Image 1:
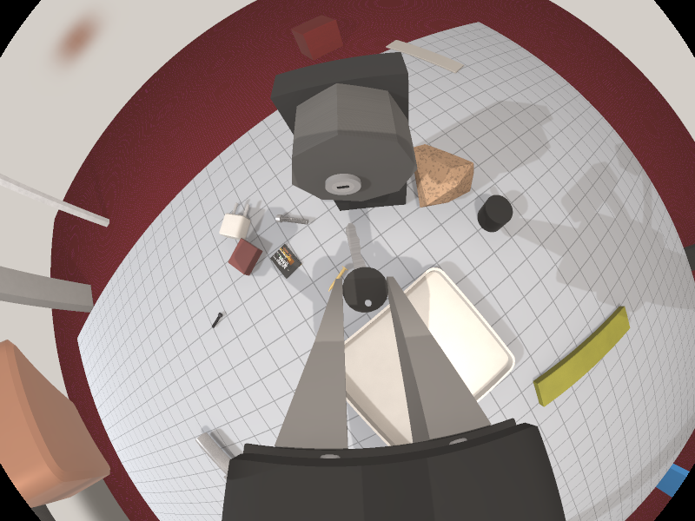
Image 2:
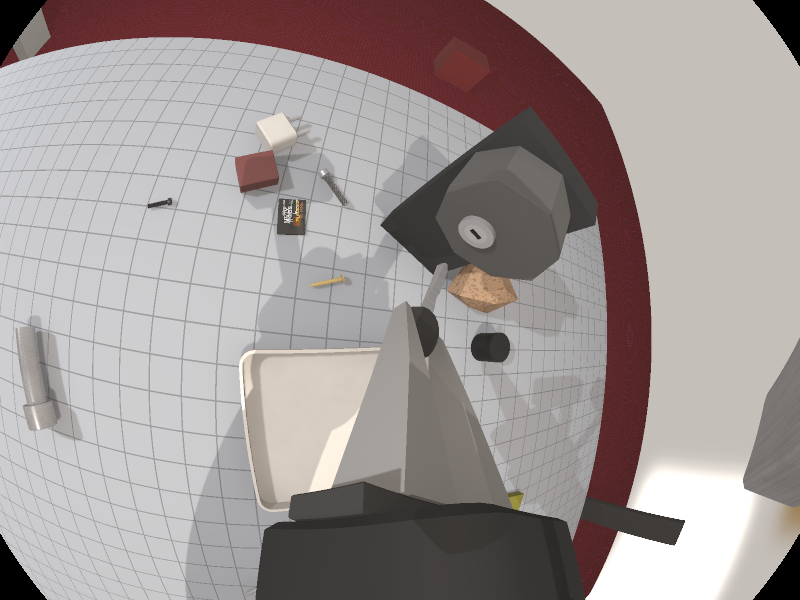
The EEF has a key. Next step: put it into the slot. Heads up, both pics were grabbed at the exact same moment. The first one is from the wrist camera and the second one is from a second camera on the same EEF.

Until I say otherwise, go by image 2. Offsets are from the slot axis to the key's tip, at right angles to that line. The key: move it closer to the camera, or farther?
Closer
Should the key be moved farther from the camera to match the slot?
No
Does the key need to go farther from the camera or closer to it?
Closer to the camera, by 14.3 mm.
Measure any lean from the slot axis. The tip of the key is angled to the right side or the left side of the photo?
It is angled to the left side.
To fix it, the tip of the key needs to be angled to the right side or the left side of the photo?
It needs to be angled to the right side.
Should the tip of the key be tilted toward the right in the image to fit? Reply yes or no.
yes
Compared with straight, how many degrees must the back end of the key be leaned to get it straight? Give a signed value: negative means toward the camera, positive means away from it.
-3°
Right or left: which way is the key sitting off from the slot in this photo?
left
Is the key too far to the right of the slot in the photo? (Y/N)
N
